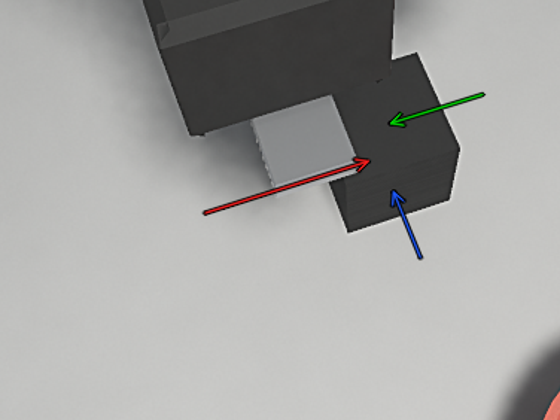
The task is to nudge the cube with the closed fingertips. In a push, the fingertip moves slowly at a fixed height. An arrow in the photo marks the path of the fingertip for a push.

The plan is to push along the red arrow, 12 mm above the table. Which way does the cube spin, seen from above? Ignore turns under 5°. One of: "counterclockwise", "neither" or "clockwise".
neither
